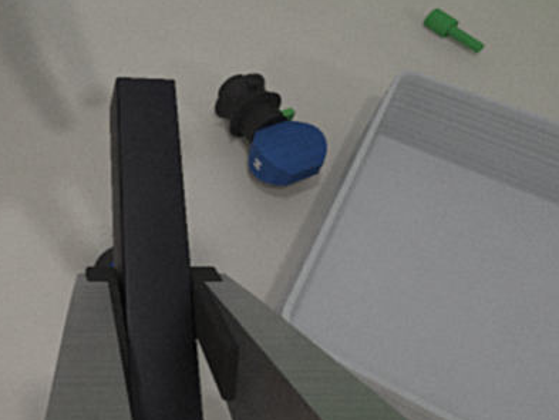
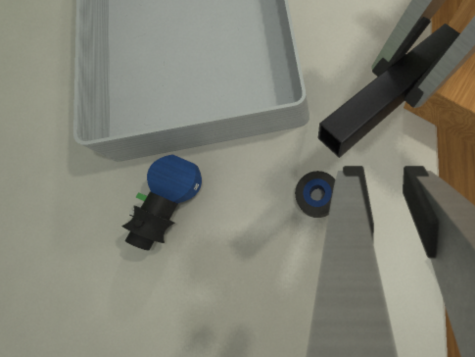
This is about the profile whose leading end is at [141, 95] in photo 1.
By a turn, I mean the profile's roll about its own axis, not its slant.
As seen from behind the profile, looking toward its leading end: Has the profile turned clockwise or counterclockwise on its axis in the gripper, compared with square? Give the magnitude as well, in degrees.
Clockwise, 4 deg
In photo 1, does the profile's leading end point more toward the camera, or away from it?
Away
